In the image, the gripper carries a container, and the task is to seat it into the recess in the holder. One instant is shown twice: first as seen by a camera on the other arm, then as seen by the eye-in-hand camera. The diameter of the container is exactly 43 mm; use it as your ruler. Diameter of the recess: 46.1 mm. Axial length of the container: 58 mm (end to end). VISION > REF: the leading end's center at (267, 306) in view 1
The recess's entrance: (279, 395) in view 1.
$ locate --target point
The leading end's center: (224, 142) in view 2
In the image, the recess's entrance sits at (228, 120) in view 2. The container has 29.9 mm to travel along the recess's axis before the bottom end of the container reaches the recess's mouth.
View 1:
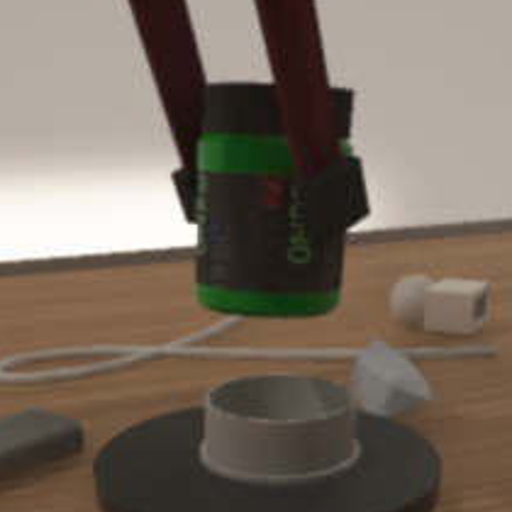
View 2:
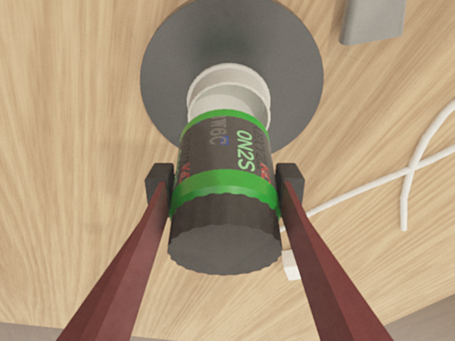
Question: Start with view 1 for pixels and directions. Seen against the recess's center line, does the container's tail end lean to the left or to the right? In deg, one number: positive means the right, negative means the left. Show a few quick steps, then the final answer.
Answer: Leading end at (267, 306)
50 mm back along its center line: (277, 121)
If it were straight, that would be at (266, 121)
The difference has a component of 10.6 px to the right
At about 3.66 px/mm, that's 10.6 / 3.66 = 2.9 mm
Its tail end leans asin(2.9 / 50) = 3° that way, so its leading end points to the left
So: +3
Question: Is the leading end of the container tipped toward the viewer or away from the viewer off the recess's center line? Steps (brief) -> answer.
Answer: If it were straight, the container would be seen about 78° from end-on
It's seen about 81° from end-on
Its tail end leans 81 - 78 = 3° away from the viewer, so its leading end points toward the viewer
So: toward
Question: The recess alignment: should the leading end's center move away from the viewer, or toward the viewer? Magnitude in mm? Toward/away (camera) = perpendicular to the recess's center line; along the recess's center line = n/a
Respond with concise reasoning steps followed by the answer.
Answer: View 1: leading end at (267, 306), recess at (279, 395)
View 2: leading end at (224, 142), recess at (228, 120)
Let g be the gap along the axis, d the offset away from view 1's camera, and s the offset to the right in view 1
s ≈ -3.9 mm
In view 1 it looks 26.3 mm out along the axis: 0.95 g + 0.31 d = 26.3
In view 2 it looks -2.2 mm across the axis (right is positive): 0.71 d - 0.71 s = -2.2
Solving: g = 30.0 mm, d = -7.0 mm
So: away, 7.0 mm
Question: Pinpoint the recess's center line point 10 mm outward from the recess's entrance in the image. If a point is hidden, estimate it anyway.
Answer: (279, 365)
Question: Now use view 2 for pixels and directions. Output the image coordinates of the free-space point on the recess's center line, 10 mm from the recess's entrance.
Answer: (229, 130)
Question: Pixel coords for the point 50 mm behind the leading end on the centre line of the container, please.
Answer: (224, 233)
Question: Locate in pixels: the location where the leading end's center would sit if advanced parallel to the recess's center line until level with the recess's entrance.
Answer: (224, 109)
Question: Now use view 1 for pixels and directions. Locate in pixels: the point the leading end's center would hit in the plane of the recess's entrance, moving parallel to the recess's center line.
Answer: (267, 403)
